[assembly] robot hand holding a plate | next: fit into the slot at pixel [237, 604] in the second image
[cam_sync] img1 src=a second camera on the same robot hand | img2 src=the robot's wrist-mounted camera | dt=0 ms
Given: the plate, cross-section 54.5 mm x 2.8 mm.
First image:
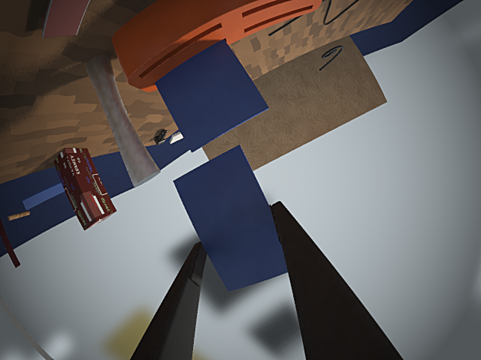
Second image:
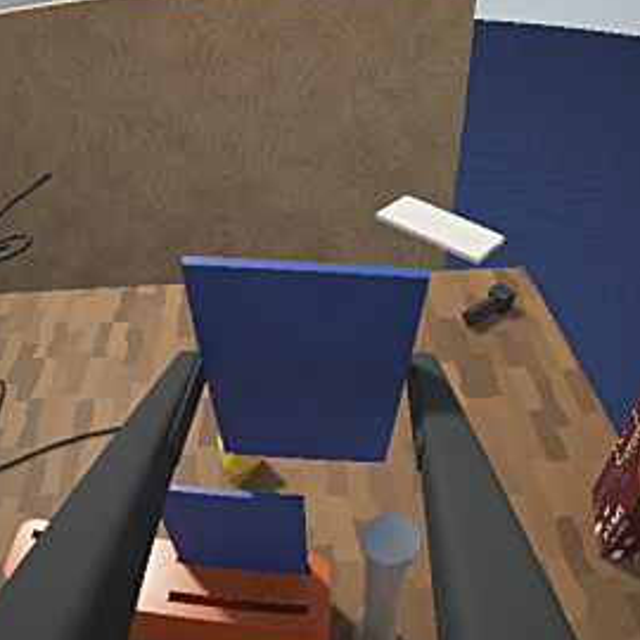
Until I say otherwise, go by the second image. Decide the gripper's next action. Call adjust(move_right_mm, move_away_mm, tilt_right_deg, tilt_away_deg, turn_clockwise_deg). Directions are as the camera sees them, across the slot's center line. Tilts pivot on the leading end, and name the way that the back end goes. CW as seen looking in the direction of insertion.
adjust(-33.5, -22.0, 1, 11, 1)
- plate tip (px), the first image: (204, 163)
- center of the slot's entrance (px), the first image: (178, 49)
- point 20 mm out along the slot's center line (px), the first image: (193, 73)
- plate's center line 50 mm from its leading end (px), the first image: (235, 230)
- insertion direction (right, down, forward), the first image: [-0.49, -0.86, -0.12]
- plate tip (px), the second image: (304, 455)
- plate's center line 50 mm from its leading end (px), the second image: (304, 375)
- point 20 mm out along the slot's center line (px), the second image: (230, 583)
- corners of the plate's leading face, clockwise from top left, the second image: (225, 446), (384, 455), (384, 463), (224, 454)
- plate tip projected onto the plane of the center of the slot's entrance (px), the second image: (309, 546)
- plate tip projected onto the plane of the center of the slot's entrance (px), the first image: (163, 87)
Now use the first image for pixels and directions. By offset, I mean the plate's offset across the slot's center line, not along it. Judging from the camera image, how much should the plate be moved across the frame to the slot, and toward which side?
20.4 mm toward the right
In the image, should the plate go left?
No
